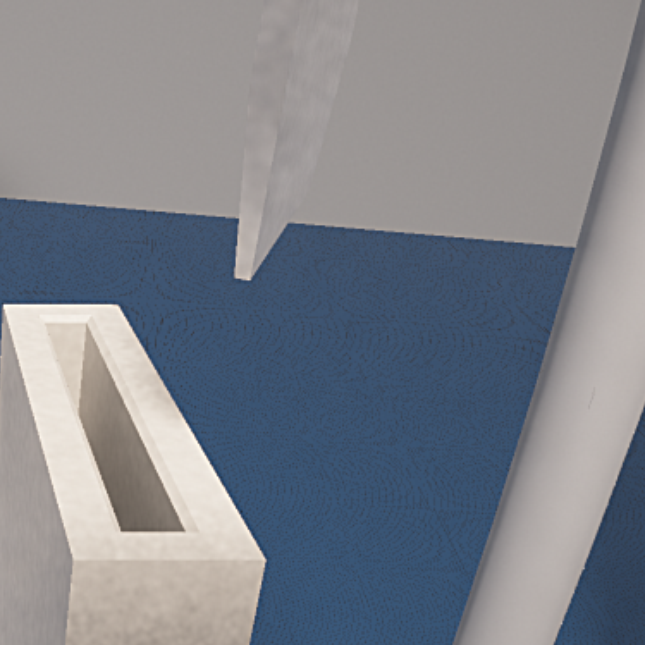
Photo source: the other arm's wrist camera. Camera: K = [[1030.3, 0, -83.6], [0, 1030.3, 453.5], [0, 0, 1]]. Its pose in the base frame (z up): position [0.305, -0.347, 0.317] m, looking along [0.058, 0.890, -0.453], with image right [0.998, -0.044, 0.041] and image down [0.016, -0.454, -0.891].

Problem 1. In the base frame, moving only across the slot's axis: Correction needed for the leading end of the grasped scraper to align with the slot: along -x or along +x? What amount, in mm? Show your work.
Move right ≈ -7.8 mm, along [0.95, -0.31, 0.03]
Move farther from the camera ≈ 0.0 mm, along [0.31, 0.95, 0.01]
x: -7.8 × 0.95 + 0.0 × 0.31 = -7.4 mm
Final answer: -x, 7.4 mm
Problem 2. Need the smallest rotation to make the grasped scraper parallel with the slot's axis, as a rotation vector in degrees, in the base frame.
[0, -2, 0]
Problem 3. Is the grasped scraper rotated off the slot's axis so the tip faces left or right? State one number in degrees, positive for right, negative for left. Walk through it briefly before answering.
Tip at [277, 227]
10 mm back along its center line: [320, 10]
If it were straight, that would be at [314, 10]
The difference has a component of 6.0 px right
At about 23.16 px/mm, that's 6.0 / 23.16 = 0.3 mm
Its rear end leans asin(0.3 / 10) = 2° that way, so its tip points left
Final answer: -2
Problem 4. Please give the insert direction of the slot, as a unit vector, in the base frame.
[0.03, 0.00, -1.00]
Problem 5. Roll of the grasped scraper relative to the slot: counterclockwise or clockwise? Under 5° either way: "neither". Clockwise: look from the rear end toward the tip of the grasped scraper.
clockwise
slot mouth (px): [101, 399]
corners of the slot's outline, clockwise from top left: [44, 316], [86, 316], [188, 527], [123, 527]
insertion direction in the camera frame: [-0.01, 0.89, 0.45]
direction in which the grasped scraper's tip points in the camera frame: [-0.04, 0.89, 0.45]
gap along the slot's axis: 10.4 mm
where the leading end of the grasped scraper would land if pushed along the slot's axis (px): [245, 416]
